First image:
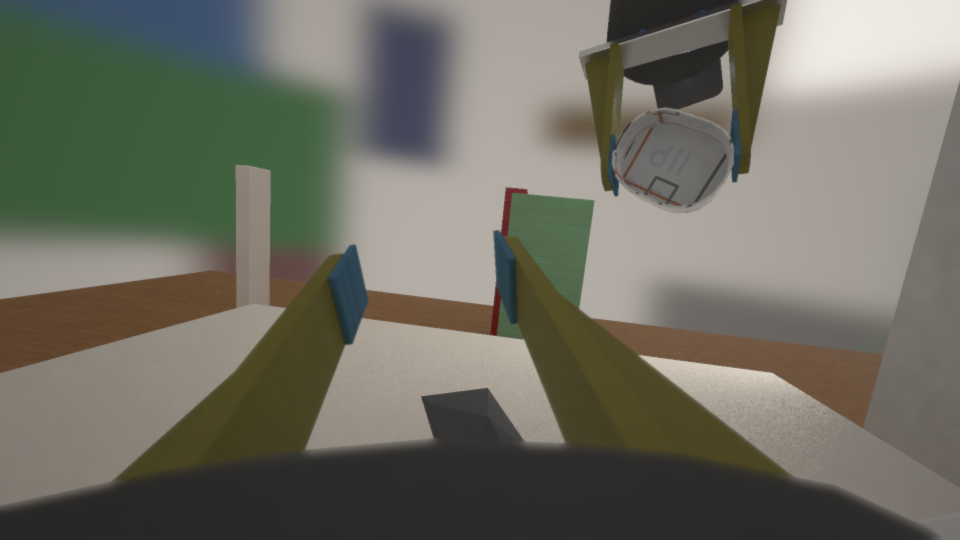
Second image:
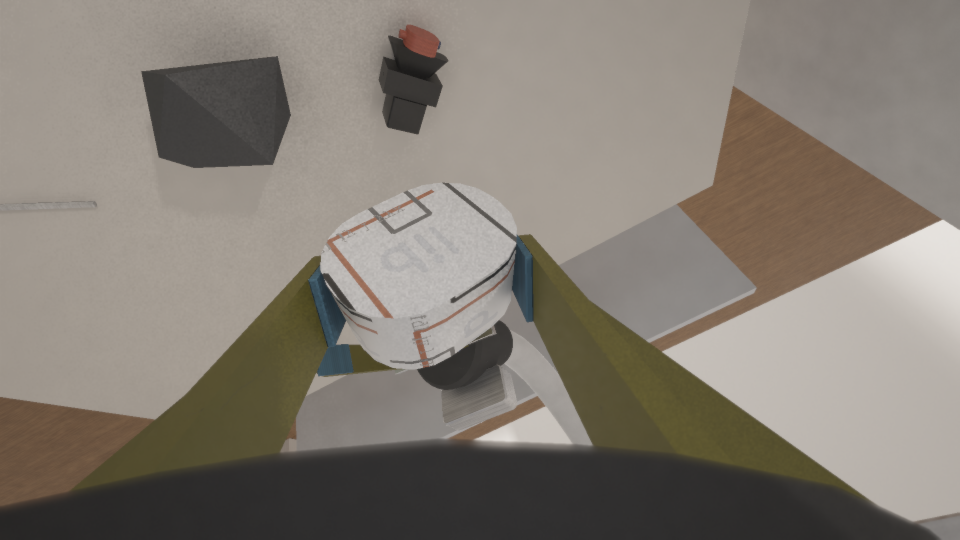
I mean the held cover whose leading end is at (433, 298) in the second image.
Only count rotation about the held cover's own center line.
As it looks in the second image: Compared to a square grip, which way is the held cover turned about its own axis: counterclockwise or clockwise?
counterclockwise

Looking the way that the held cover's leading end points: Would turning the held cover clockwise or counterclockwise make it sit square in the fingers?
clockwise

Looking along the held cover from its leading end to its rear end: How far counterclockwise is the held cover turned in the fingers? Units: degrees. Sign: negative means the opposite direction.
-32

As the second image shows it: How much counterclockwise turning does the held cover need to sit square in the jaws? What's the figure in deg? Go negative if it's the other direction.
-32

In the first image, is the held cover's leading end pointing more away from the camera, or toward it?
toward
